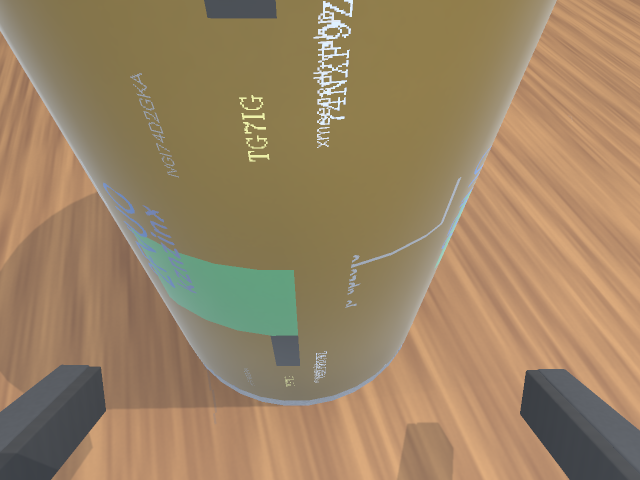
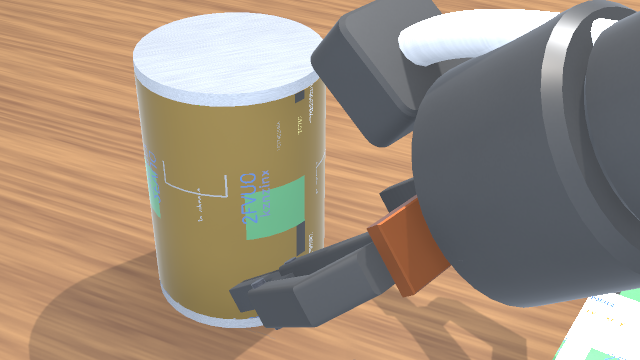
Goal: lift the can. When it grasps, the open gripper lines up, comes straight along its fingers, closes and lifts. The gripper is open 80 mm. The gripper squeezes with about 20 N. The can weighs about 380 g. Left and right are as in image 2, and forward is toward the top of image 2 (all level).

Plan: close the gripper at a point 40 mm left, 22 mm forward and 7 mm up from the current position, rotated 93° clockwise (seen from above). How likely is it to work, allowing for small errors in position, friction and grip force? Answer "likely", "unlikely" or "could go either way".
likely
